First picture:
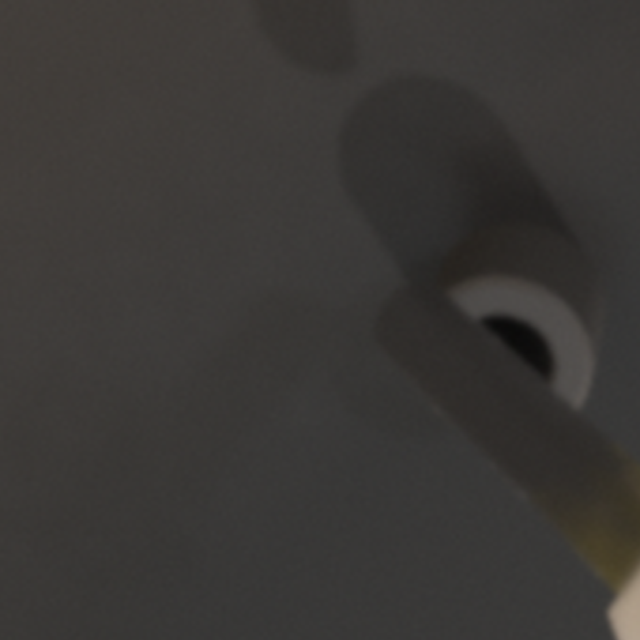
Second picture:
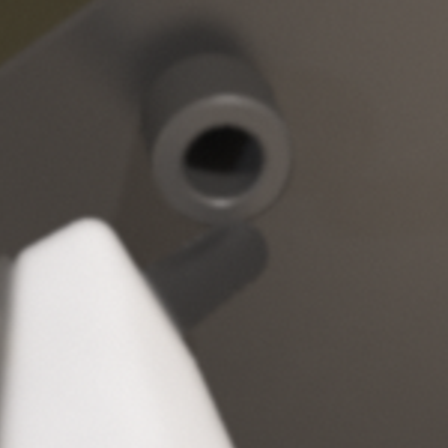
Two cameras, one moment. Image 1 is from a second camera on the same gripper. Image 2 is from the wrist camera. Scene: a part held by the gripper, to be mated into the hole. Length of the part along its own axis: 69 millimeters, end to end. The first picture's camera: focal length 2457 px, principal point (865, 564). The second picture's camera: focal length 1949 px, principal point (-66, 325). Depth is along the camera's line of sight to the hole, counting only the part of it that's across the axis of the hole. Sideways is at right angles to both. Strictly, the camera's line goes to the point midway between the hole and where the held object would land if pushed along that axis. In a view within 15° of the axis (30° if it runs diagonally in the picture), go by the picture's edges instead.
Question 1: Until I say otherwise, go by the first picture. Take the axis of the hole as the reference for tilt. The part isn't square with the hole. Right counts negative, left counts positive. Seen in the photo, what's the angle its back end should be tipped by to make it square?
23°
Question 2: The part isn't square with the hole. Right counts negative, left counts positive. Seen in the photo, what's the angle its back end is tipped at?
-23°
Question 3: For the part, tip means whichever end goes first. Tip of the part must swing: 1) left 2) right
2
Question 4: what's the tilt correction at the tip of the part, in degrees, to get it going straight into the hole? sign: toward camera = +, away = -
+14°
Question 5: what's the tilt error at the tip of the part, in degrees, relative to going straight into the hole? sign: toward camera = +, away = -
-14°
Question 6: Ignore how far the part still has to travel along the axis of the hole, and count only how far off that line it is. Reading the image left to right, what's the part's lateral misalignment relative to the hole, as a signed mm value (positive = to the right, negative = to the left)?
-4.9 mm
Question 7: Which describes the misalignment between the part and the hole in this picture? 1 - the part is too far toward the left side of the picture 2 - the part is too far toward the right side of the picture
1
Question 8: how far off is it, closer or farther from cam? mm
closer, 1.8 mm
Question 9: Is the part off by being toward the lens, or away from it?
Toward the lens, 1.8 mm.
